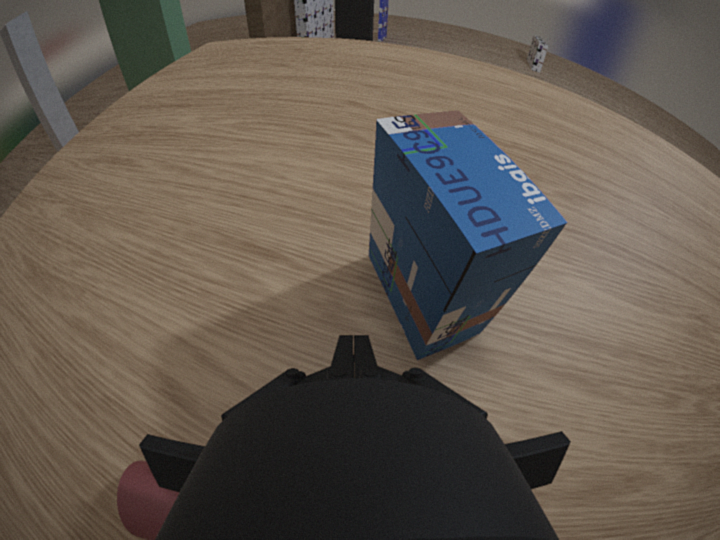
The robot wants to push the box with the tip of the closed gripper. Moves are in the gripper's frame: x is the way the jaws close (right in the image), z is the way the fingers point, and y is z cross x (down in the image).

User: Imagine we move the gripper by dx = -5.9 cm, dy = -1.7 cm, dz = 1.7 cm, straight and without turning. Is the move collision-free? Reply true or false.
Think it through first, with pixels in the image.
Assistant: Path of the gripper's tip: [353, 354] to [236, 304]
Height above the table: 1.2 cm to 1.2 cm
Nothing is in the way.
Answer: true
